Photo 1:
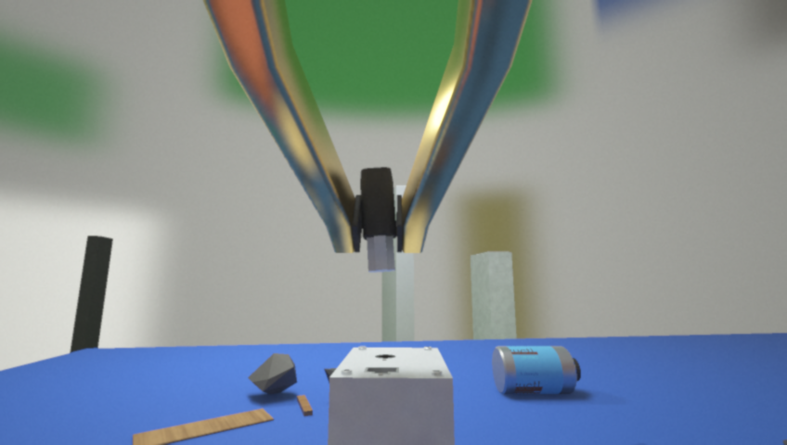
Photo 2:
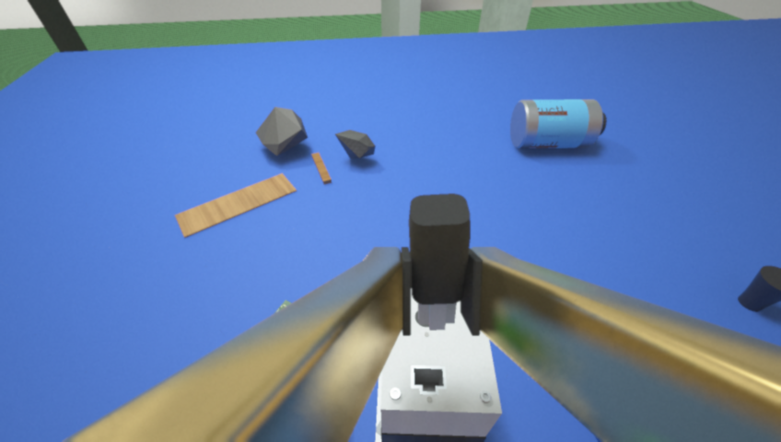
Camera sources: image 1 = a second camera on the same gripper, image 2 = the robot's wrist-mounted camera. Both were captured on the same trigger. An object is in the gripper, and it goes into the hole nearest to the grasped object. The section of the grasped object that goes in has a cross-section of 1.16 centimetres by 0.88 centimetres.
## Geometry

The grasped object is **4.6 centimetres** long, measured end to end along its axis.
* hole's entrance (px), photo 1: [381, 369]
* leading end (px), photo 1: [382, 271]
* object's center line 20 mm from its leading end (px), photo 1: [379, 226]
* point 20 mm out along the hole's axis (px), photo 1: [382, 318]
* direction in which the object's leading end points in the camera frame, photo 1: [0.07, 0.97, -0.23]
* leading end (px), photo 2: [435, 315]
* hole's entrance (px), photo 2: [428, 377]
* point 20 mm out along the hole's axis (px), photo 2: [432, 355]
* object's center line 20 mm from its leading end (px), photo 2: [437, 277]
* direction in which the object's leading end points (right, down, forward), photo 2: [0.07, 0.74, 0.67]
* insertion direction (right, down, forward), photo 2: [0.00, 0.70, 0.71]
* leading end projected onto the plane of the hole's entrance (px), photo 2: [426, 365]
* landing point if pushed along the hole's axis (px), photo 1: [381, 367]
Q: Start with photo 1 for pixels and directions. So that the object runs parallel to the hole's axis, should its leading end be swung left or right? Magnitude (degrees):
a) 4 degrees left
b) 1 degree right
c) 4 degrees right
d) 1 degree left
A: a
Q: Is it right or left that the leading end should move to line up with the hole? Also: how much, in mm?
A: right, 0.2 mm
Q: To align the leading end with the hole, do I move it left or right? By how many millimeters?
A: right, 0.2 mm
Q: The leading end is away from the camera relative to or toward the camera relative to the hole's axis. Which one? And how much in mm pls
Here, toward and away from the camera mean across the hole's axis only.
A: away, 4.7 mm
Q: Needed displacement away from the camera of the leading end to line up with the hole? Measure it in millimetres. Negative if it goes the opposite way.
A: -4.7
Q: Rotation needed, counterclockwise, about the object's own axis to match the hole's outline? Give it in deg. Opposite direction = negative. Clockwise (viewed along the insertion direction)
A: -2
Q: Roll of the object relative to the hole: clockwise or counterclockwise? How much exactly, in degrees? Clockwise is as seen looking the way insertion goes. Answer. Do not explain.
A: counterclockwise, 2 degrees
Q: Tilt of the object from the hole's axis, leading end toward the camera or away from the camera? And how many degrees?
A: toward, 3 degrees
